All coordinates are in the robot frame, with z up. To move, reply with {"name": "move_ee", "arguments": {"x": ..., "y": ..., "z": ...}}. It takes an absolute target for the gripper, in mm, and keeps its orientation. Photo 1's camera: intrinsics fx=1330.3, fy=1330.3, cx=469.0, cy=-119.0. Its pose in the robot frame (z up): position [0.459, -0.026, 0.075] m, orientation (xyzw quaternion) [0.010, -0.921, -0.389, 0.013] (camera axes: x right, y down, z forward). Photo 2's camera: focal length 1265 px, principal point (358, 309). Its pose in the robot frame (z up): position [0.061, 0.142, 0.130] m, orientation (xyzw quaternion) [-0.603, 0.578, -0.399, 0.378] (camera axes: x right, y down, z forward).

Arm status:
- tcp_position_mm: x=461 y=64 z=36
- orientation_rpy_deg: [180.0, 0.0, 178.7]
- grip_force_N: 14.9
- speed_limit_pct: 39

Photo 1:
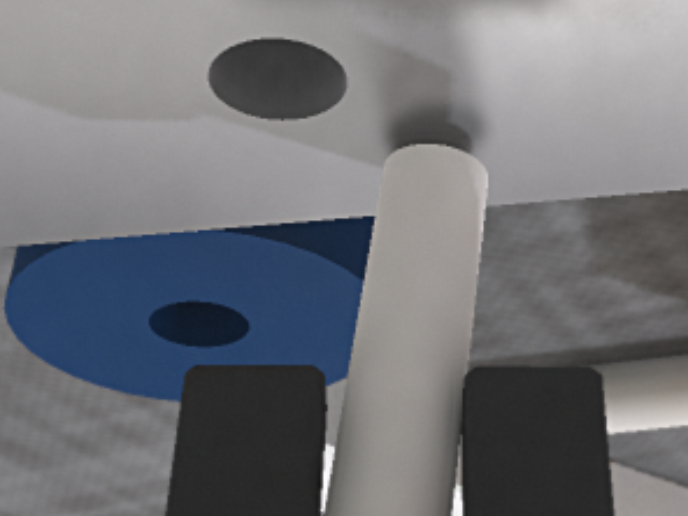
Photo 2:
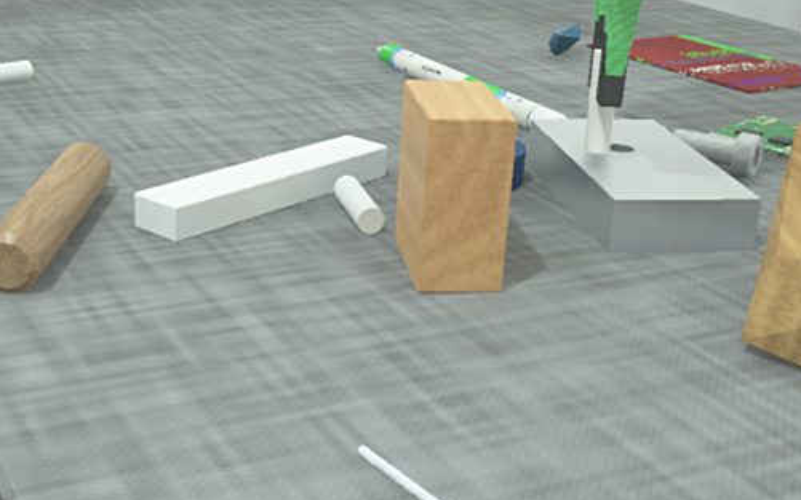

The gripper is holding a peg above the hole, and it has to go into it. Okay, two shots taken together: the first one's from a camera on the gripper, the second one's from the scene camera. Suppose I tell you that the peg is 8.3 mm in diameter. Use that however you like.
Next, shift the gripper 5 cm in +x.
{"name": "move_ee", "arguments": {"x": 511, "y": 64, "z": 36}}
